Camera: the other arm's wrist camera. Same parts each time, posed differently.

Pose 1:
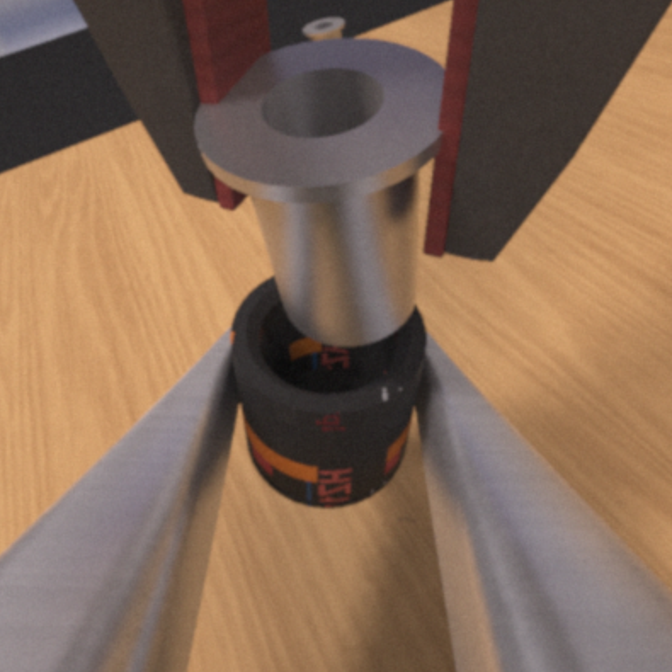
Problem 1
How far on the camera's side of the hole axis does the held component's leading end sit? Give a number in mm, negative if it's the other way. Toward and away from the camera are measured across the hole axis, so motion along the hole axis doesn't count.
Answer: 3
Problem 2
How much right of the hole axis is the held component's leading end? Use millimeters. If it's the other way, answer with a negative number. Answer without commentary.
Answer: 3
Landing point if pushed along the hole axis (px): [346, 339]
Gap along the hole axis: 12 mm

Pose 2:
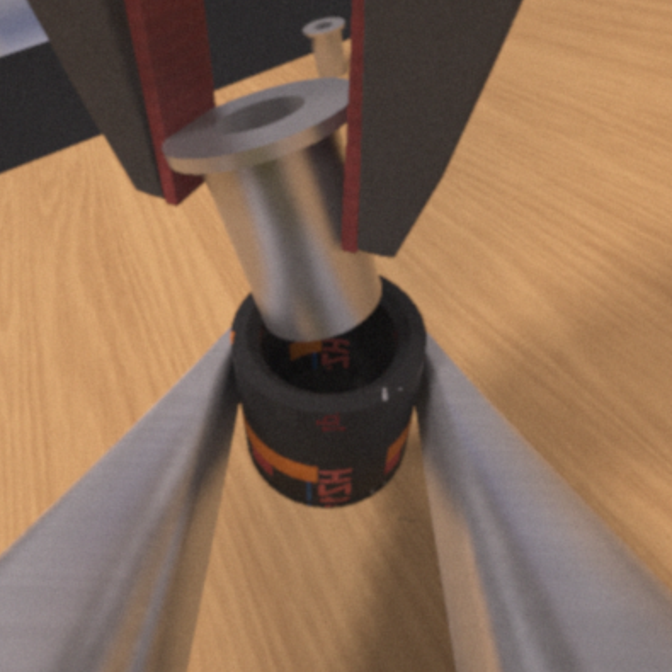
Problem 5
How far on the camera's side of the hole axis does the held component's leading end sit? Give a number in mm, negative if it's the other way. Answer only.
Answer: -2
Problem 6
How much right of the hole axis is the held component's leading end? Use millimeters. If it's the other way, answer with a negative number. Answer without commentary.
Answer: -1
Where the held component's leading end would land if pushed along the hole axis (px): [321, 318]
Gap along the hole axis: 5 mm

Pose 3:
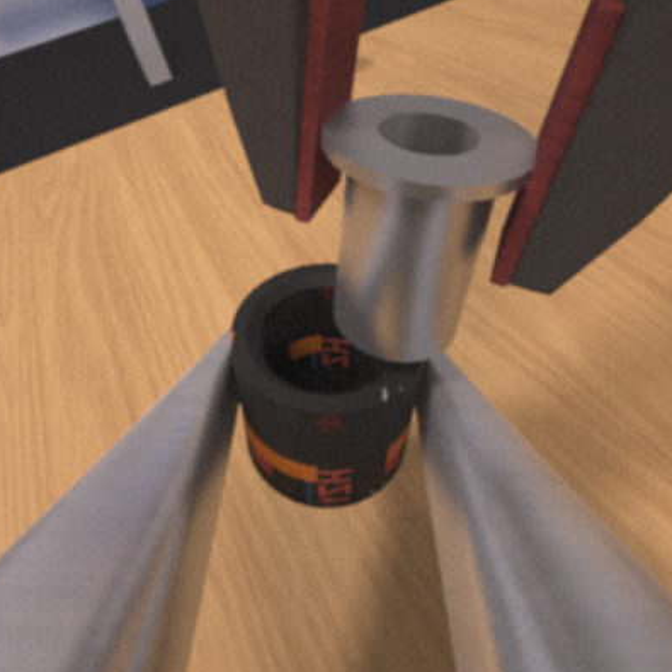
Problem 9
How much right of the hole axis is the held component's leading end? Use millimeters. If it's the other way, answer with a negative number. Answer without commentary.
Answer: 11
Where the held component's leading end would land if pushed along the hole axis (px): [393, 327]
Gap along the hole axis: 3 mm

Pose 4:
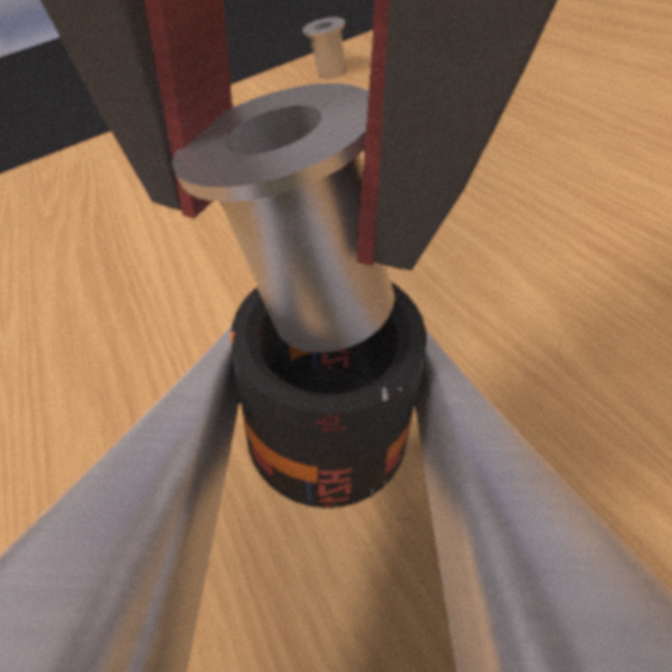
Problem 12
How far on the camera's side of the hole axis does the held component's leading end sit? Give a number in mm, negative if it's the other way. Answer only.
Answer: -1
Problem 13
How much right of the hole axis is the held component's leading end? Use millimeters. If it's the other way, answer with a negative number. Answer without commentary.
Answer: 1
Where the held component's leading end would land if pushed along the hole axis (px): [332, 321]
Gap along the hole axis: 4 mm

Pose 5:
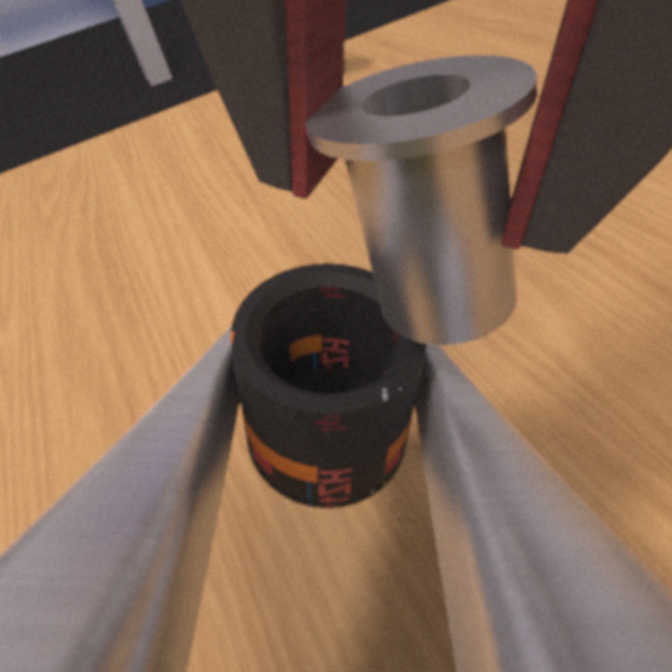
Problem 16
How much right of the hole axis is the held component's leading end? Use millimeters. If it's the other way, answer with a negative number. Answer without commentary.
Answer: 19
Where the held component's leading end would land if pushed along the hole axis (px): [437, 338]
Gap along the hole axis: 10 mm

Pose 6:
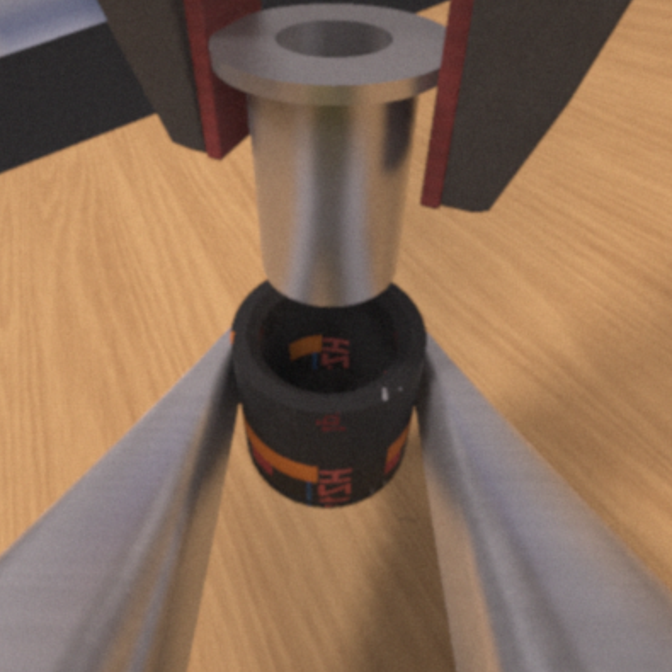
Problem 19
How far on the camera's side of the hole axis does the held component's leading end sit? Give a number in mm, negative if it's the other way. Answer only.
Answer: 0
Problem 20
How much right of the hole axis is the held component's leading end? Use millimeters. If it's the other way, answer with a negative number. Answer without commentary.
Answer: 0
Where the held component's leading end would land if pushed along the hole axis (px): [328, 327]
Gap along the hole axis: 16 mm
